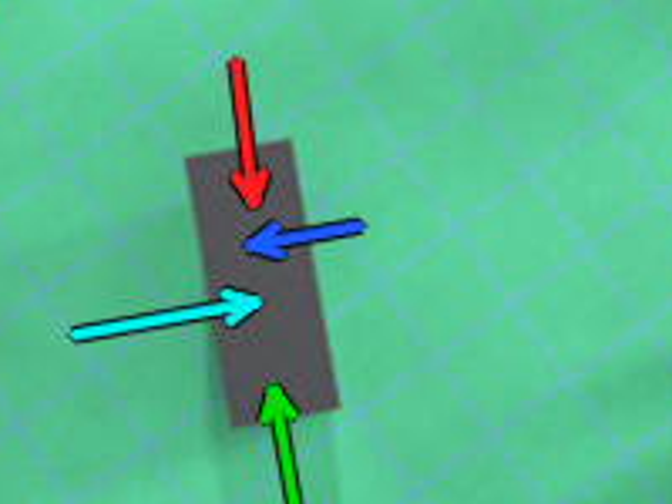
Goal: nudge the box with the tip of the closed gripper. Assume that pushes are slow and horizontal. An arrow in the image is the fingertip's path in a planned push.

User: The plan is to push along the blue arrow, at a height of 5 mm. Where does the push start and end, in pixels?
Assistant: From [359, 226] to [251, 245]

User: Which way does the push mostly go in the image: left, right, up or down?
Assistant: left

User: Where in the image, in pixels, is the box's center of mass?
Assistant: [264, 294]

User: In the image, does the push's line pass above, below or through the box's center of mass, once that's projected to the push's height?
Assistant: Above it

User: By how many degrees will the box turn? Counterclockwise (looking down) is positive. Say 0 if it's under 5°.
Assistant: 32
